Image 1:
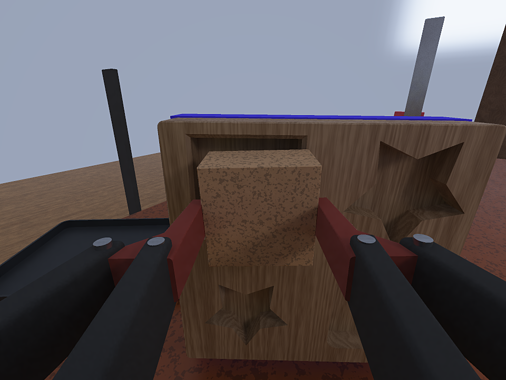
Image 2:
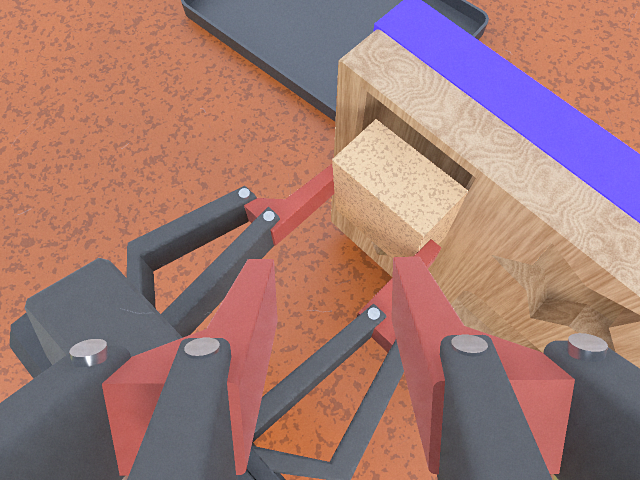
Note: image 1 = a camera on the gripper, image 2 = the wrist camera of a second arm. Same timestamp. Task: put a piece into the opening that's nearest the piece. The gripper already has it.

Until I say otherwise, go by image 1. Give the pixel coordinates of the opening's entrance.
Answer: (246, 191)
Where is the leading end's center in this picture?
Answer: (259, 195)
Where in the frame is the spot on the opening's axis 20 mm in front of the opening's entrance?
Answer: (243, 208)
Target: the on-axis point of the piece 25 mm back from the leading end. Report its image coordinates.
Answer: (259, 220)
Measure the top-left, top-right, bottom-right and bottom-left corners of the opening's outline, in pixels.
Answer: (189, 138), (302, 139), (294, 238), (197, 236)
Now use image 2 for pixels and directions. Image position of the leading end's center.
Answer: (413, 181)
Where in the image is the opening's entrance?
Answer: (404, 168)
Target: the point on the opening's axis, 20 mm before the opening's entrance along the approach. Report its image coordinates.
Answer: (373, 197)
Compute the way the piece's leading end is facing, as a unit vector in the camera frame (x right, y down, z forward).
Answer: [0.70, -0.68, 0.21]
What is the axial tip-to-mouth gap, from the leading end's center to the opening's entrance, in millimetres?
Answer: 1.2 mm
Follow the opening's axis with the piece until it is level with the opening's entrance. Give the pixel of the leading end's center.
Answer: (415, 179)
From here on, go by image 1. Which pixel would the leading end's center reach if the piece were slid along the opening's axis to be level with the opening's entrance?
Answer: (259, 194)
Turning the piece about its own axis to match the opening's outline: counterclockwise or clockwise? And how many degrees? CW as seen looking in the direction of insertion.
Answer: clockwise, 2.0°
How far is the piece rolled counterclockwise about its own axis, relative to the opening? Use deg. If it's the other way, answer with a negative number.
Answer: 2.0
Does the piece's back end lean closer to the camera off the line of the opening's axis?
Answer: no
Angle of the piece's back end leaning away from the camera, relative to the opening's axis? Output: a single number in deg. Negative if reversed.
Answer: 2.6
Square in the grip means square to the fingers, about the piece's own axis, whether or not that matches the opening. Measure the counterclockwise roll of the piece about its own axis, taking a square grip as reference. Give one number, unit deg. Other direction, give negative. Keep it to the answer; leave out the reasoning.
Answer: 0.0
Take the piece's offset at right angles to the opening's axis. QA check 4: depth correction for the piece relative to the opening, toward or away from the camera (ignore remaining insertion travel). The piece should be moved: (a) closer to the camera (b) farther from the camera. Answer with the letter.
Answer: a
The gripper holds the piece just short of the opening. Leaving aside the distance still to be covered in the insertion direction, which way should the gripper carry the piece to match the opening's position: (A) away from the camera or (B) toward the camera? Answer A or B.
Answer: B
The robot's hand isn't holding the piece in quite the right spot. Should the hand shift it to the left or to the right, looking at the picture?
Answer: It should shift it to the left.
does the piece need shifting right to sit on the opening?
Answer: no
